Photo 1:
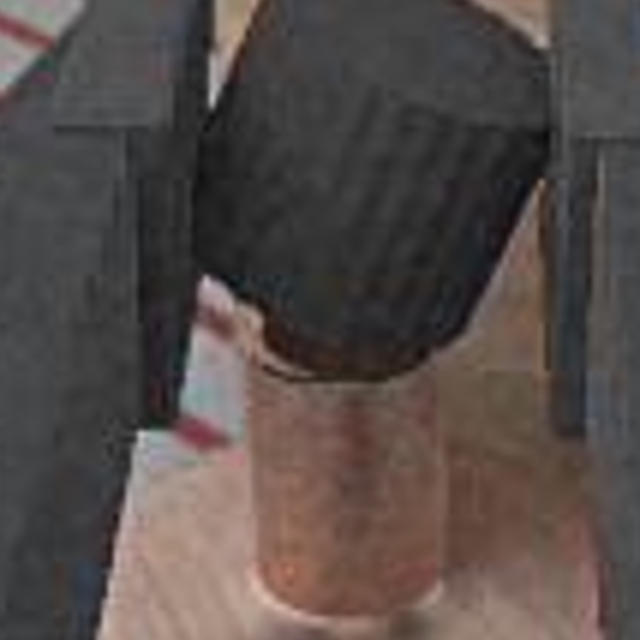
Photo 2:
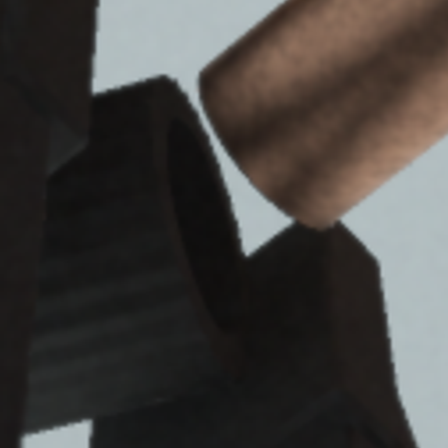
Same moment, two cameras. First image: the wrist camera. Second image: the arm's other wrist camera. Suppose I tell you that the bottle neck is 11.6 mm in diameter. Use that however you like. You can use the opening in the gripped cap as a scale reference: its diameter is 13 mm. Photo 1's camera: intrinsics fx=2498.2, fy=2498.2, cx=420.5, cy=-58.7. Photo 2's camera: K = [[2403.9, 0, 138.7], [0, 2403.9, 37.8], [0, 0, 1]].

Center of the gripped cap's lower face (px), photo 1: (321, 260)
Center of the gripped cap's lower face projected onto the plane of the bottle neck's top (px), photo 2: (275, 171)
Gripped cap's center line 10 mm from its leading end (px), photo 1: (388, 113)
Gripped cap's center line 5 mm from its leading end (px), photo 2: (123, 248)
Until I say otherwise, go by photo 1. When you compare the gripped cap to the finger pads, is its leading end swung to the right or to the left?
Left
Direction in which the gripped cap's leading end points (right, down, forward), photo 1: [-0.39, 0.86, 0.33]
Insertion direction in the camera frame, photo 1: [0.02, 0.92, 0.39]
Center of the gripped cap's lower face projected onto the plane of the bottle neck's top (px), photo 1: (324, 343)
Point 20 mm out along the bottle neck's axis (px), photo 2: (18, 344)
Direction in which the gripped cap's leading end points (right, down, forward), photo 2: [0.94, -0.27, -0.23]
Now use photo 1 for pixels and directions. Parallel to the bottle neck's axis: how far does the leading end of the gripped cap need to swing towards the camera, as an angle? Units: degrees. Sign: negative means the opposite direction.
-1
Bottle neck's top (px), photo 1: (342, 329)
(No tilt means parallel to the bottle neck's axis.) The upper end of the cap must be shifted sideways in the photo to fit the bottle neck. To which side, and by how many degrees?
Left, 24°
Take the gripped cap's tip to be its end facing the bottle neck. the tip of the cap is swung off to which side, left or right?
left
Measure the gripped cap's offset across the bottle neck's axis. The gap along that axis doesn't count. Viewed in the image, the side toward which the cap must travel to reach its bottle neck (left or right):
Right
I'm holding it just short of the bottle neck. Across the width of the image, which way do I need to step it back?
To the right.
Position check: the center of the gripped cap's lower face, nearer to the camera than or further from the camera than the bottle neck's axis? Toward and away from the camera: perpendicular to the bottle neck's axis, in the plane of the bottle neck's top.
Nearer
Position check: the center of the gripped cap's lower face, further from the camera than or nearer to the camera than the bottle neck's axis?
Nearer
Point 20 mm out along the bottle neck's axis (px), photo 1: (330, 18)
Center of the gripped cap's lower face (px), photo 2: (205, 226)
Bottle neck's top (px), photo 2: (264, 148)
